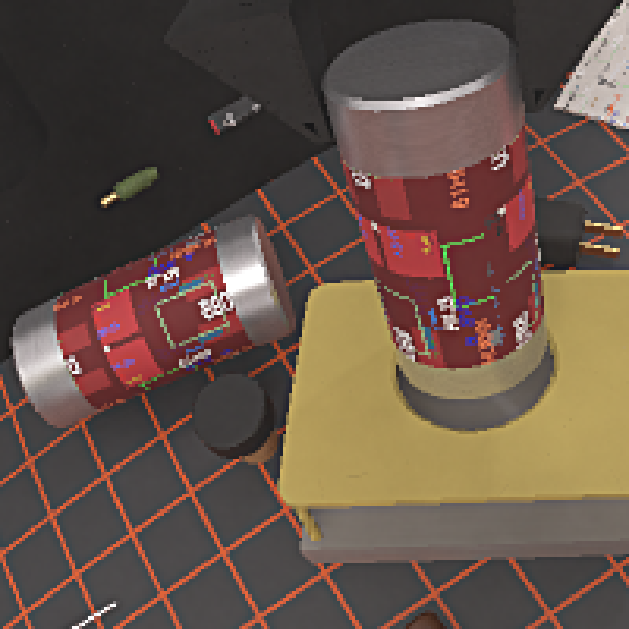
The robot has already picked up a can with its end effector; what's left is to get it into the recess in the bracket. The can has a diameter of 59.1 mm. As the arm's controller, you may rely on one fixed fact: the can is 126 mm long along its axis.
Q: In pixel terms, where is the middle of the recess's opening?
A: [474, 361]
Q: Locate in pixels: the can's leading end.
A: [472, 346]
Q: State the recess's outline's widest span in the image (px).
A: 158
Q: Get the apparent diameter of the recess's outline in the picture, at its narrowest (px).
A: 124
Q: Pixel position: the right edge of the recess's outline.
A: [552, 350]
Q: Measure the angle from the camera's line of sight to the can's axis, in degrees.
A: 46
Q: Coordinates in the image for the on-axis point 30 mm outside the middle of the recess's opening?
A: [467, 312]
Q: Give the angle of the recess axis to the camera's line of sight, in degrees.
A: 38
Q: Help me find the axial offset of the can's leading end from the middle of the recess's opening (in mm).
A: 6.2
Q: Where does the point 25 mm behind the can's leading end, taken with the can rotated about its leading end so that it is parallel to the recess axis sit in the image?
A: [467, 304]
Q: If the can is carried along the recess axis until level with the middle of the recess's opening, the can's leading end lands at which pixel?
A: [473, 356]
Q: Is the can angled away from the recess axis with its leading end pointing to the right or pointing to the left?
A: right
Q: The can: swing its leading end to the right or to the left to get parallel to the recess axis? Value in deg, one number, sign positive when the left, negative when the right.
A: 3
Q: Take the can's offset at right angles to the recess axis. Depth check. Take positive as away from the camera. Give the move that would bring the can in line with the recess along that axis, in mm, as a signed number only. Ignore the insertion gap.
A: -2.7
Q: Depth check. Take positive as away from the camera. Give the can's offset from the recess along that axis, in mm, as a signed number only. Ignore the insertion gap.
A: +2.7
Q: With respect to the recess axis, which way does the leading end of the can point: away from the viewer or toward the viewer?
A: toward
